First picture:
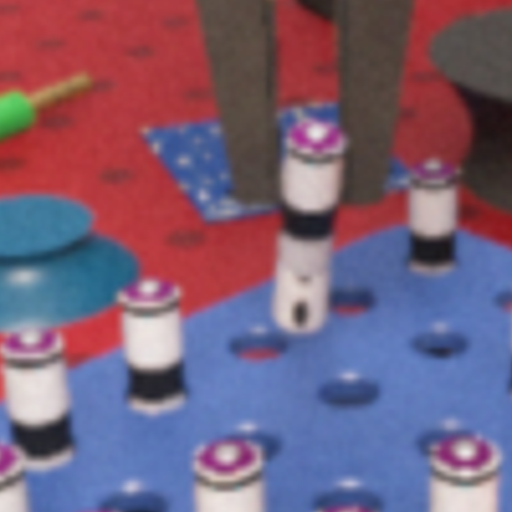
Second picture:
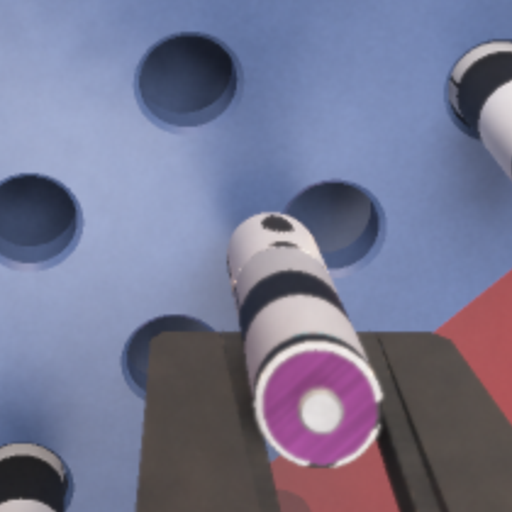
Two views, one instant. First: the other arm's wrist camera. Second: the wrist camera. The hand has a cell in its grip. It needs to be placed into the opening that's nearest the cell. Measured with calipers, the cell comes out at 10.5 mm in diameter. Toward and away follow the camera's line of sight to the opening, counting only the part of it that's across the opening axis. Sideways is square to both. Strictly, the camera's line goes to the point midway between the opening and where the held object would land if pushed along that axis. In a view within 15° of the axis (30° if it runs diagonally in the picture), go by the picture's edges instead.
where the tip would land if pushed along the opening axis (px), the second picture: [262, 230]
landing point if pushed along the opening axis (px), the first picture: [300, 342]
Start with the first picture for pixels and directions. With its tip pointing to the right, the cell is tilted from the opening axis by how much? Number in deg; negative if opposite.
-5
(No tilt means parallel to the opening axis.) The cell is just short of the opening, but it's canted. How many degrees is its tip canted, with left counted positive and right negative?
+5°
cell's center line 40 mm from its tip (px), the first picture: [314, 154]
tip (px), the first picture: [299, 314]
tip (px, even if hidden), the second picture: [271, 257]
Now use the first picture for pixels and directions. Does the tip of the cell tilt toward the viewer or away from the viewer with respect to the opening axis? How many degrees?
away, 14°
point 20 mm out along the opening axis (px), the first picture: [254, 254]
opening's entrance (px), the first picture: [258, 343]
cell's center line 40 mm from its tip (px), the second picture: [313, 388]
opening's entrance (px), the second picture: [332, 229]
